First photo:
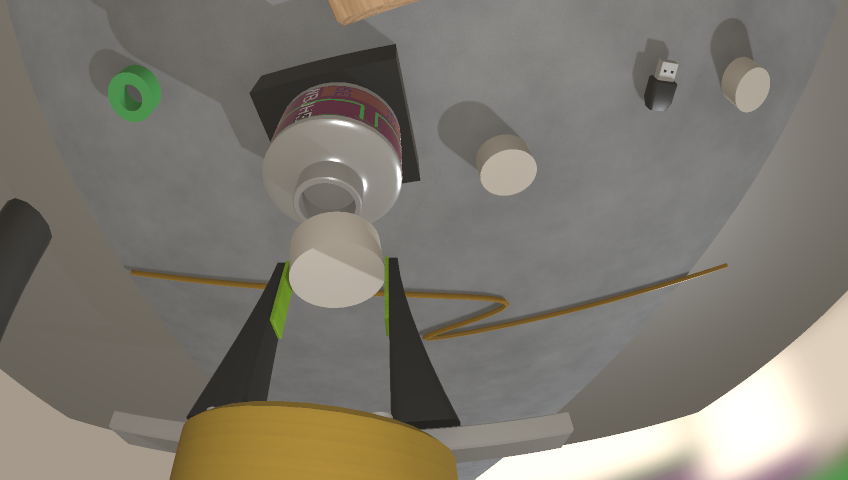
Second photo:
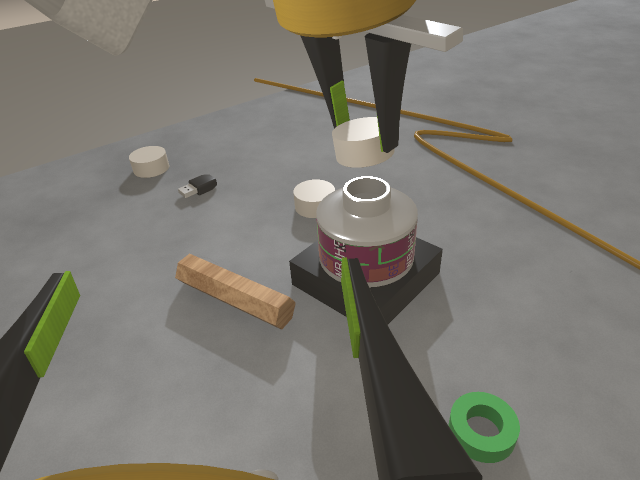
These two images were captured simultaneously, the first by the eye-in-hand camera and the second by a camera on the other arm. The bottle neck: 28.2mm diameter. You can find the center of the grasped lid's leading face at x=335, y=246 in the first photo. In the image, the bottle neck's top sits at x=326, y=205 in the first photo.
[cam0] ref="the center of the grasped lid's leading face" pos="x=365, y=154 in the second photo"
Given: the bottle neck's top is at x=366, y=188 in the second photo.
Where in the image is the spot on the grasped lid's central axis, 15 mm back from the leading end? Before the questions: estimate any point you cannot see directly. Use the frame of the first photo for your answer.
x=337, y=276

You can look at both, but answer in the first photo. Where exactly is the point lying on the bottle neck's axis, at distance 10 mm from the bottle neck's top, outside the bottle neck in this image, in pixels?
x=324, y=223

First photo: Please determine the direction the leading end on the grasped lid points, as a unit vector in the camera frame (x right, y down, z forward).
[-0.21, -0.68, 0.70]

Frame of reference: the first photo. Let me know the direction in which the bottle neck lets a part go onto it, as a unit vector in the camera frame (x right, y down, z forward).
[-0.07, -0.73, 0.68]

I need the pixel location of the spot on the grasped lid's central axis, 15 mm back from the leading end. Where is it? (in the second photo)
x=361, y=129

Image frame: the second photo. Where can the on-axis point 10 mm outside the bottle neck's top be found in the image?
x=366, y=173

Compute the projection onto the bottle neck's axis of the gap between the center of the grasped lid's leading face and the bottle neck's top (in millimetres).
19 mm

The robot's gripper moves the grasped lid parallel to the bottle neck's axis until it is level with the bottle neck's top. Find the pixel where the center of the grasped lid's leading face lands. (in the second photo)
x=365, y=183

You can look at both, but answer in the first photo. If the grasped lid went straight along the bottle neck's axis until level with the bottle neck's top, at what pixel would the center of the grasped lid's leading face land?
x=339, y=211

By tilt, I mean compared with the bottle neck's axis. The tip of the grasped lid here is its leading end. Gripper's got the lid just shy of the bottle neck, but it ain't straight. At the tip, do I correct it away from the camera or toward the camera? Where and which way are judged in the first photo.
Toward

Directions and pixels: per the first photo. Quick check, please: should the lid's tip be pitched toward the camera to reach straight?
Yes

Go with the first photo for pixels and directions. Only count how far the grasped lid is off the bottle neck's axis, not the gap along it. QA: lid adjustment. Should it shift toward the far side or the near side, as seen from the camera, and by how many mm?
Near side, 2 mm

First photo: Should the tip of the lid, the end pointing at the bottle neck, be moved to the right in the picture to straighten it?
Yes

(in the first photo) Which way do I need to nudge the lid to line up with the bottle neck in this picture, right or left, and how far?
Left, 5 mm
